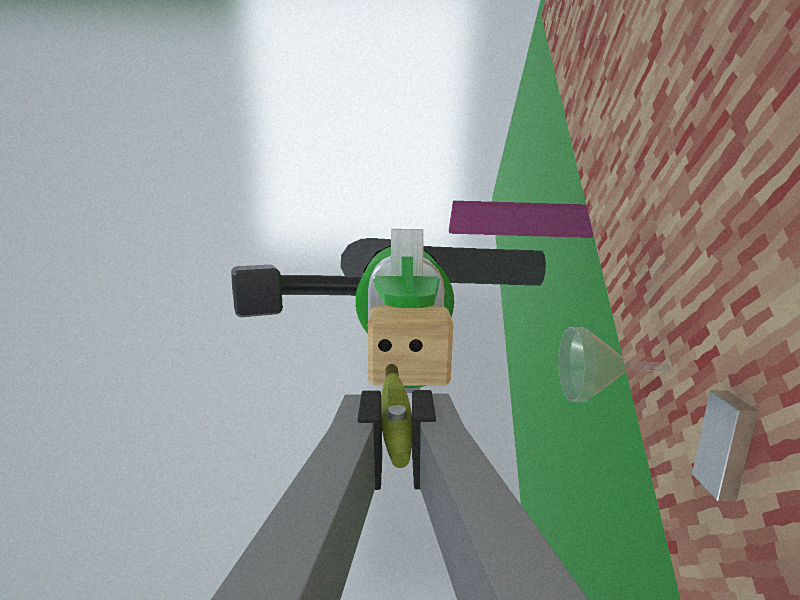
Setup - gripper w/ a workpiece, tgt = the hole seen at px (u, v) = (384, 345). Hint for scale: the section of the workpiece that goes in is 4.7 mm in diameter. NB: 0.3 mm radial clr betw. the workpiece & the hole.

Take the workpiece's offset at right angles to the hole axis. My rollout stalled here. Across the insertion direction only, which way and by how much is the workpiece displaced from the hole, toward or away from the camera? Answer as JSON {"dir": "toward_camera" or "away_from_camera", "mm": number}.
{"dir": "away_from_camera", "mm": 5.0}

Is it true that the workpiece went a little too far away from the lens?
Yes

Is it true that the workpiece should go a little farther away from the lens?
No

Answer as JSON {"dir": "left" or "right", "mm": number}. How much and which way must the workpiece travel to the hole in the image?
{"dir": "left", "mm": 2.7}

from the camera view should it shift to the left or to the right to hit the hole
to the left

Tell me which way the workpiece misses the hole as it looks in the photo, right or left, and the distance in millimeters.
Right, 2.7 millimeters

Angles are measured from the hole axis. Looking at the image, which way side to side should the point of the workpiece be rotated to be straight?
Right

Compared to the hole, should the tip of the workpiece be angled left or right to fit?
Right.

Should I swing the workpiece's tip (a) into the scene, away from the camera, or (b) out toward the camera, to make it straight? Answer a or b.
b

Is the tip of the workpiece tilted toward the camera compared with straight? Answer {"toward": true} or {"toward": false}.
{"toward": false}
